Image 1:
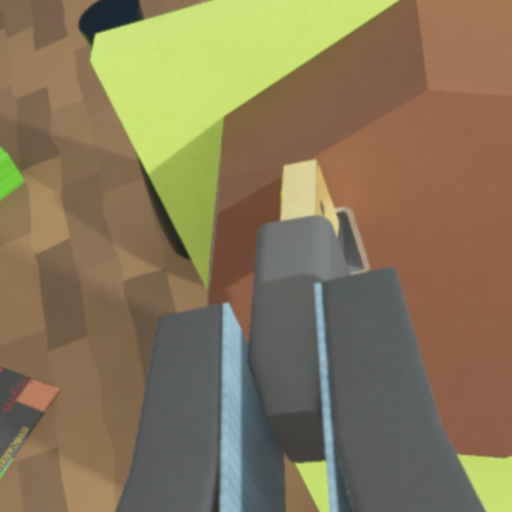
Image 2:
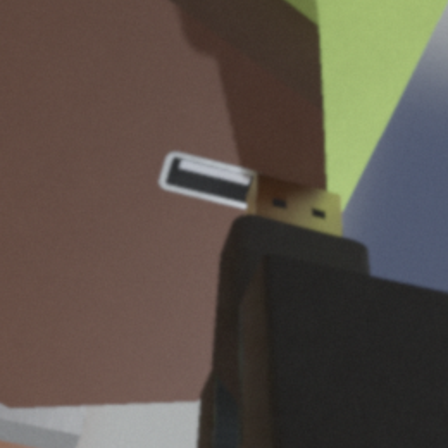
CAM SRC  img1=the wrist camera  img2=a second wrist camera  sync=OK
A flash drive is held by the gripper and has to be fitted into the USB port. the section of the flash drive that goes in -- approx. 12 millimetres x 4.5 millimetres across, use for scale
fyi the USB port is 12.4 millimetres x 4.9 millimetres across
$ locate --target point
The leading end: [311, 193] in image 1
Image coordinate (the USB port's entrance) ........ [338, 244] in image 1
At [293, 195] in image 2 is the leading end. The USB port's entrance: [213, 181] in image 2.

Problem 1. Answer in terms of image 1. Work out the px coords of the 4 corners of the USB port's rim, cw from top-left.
[310, 217], [346, 210], [365, 269], [331, 275]
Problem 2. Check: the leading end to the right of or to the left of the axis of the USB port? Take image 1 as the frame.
left
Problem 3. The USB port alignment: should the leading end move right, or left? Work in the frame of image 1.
right
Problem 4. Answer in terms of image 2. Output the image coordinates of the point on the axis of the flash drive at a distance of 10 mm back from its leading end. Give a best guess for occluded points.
[293, 242]
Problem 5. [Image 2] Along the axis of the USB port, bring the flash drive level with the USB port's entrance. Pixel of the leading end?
[293, 193]
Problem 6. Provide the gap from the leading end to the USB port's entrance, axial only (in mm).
0.4
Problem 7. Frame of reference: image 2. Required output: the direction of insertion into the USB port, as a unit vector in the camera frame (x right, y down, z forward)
[0.07, -0.74, 0.67]
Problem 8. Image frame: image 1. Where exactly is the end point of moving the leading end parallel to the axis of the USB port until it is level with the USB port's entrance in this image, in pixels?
[311, 191]
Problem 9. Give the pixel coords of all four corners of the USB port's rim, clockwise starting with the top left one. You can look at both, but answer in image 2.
[173, 155], [262, 178], [251, 205], [164, 183]
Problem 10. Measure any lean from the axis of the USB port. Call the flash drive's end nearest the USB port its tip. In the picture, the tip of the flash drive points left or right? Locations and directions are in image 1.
right
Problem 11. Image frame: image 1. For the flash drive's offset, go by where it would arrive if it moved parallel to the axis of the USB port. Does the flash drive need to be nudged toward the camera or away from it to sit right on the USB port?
Away from it
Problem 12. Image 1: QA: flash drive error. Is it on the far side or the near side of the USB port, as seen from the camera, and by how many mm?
Near side, 10.4 mm
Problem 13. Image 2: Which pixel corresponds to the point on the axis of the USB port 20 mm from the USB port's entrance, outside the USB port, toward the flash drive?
[206, 285]
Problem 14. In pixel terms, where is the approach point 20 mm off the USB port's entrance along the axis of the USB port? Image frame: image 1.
[342, 357]
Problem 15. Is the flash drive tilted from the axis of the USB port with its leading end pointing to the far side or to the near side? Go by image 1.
near side
